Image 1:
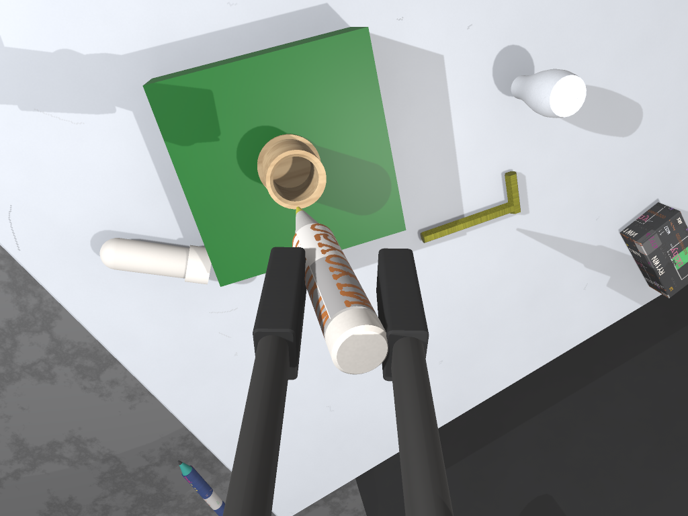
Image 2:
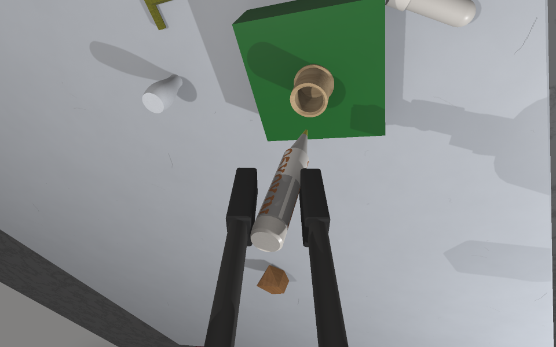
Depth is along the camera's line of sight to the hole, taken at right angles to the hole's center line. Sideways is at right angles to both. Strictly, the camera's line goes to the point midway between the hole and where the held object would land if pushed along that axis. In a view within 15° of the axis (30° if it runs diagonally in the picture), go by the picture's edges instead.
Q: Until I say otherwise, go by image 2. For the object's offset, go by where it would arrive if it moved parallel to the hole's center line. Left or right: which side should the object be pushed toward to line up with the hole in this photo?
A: left
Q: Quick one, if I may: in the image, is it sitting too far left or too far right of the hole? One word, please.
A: right
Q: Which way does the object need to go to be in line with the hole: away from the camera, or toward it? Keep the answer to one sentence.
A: It needs to go away from the camera.
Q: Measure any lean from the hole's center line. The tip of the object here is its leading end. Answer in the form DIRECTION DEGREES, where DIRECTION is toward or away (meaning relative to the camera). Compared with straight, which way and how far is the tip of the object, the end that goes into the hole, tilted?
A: away 4
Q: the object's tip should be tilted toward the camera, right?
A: yes
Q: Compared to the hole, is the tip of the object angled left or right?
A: Right.
